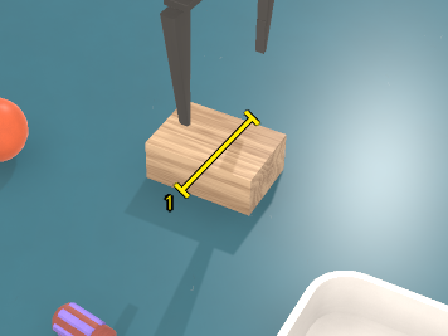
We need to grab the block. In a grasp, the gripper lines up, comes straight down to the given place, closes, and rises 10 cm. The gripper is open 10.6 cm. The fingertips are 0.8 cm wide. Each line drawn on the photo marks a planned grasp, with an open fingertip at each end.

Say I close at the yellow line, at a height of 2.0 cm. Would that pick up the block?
Yes
